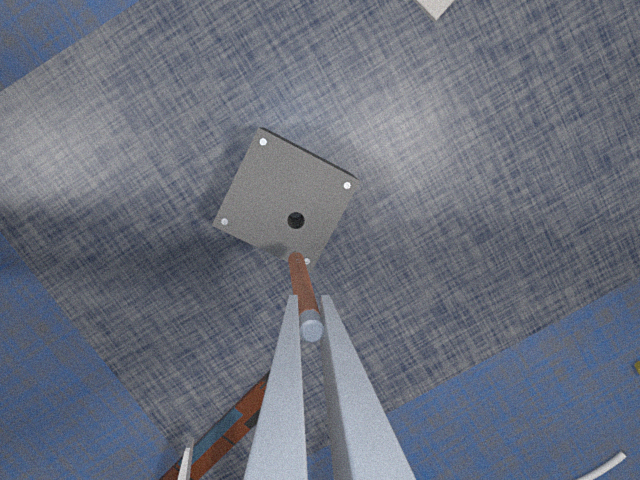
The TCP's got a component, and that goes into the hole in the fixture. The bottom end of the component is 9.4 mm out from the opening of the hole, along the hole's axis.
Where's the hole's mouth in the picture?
(296, 220)
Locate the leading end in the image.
(294, 251)
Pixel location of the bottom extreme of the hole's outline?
(296, 229)
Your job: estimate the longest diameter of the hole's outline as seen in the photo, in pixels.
18 px
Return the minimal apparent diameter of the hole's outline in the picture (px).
17 px
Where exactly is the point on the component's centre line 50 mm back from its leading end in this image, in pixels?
(300, 279)
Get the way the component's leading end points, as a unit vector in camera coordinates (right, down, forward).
[-0.10, -0.22, 0.97]
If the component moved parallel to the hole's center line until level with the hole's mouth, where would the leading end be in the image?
(294, 247)
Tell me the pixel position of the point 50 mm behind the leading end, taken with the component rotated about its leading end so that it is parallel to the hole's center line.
(294, 281)
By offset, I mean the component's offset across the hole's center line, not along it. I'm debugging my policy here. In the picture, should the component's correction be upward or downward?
Upward
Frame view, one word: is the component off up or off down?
down
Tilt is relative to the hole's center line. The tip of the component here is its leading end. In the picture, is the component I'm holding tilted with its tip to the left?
Yes
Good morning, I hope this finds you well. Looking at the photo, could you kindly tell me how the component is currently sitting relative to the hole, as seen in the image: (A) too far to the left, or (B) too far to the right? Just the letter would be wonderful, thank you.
A
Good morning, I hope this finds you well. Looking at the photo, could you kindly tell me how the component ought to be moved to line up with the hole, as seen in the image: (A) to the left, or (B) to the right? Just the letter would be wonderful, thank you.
B
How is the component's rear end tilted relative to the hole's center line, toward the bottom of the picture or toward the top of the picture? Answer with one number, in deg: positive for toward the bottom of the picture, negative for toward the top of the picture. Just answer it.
-1.2
